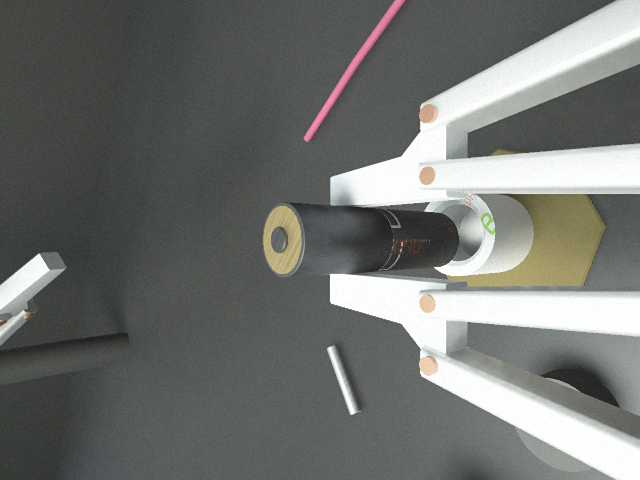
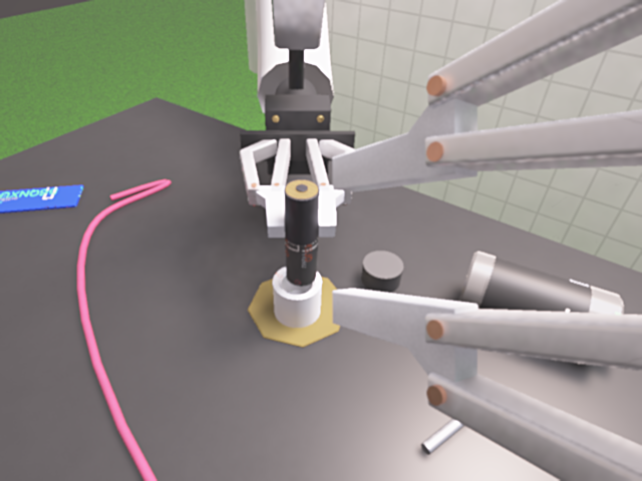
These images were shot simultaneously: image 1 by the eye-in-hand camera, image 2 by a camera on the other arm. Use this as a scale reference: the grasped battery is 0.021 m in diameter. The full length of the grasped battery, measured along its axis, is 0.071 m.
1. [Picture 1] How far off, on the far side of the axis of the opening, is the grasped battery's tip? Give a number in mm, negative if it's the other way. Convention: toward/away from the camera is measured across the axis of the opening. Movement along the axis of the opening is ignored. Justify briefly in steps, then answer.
Picture 1: tip at (435, 239), opening at (454, 232)
Picture 2: tip at (301, 275), opening at (297, 281)
Let g be the gap along the axis, d the offset away from picture 1's camera, and s the offset downward in picture 1
s ≈ 2.8 mm
In picture 1 it looks 6.7 mm out along the axis: 0.55 g + 0.83 d - 0.01 s = 6.7
In picture 2 it looks 3.8 mm out along the axis: 0.7 g - 0.71 d = 3.8
Solving: g = 8.2 mm, d = 2.7 mm
So: 2.7

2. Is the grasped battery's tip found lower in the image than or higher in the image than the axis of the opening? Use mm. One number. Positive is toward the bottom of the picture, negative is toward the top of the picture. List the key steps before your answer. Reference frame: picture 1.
Tip at (435, 239), opening at (454, 232)
Gap along the axis ≈ 8.2 mm
Pushed straight in, it lands at (448, 239)
Its miss has a component of 7.3 px toward the bottom of the picture
Scale that way ≈ 2.56 px/mm
Offset = 7.3 / 2.56 = 2.9 mm
So: 2.9
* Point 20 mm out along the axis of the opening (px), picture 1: (421, 232)
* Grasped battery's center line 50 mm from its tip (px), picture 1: (336, 239)
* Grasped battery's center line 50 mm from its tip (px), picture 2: (301, 216)
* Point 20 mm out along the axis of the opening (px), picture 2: (297, 260)
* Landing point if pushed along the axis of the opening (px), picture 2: (301, 284)

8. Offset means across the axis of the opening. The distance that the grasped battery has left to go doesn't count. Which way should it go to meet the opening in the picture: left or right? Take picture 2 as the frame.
Left

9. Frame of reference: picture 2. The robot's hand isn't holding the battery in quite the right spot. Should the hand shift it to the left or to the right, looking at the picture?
It should shift it to the left.
